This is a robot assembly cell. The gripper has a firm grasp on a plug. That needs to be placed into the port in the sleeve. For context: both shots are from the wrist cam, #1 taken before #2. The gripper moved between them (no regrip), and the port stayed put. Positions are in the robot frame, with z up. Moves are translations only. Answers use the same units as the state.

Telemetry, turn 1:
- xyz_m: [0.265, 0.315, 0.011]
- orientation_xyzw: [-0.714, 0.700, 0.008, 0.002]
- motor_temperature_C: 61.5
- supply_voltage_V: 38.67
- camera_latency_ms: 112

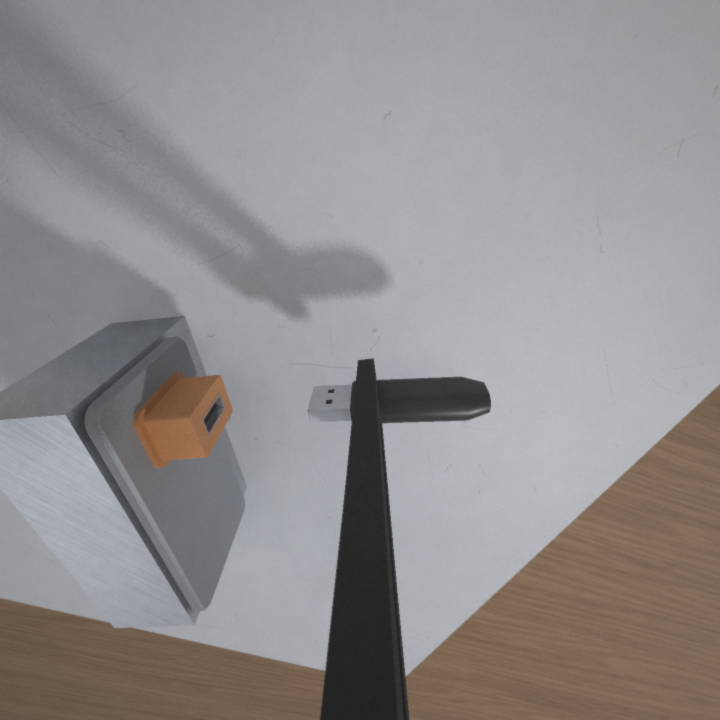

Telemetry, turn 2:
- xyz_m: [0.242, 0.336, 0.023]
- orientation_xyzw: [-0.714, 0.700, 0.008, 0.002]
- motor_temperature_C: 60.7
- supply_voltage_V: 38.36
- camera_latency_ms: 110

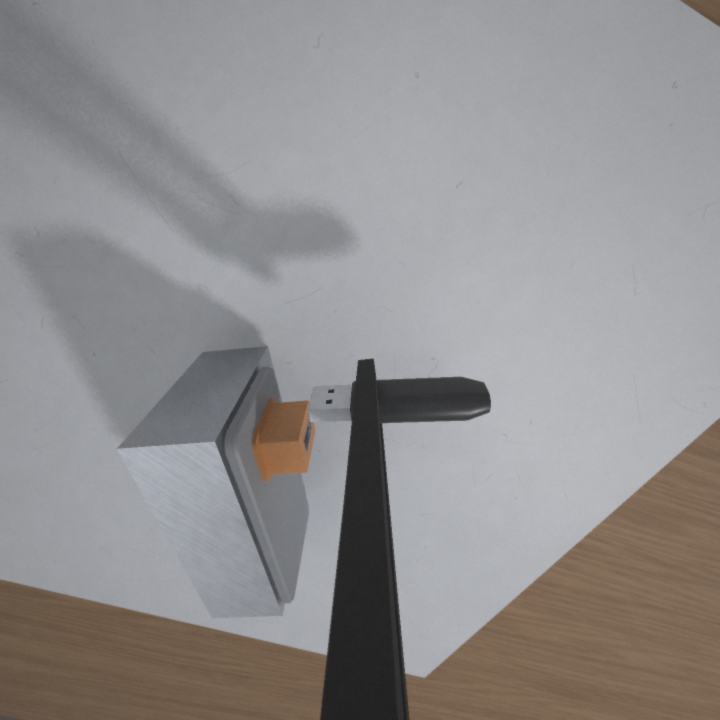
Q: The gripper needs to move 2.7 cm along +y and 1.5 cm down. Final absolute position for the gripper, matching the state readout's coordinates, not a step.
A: [0.242, 0.363, 0.008]
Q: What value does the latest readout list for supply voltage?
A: 38.36 V
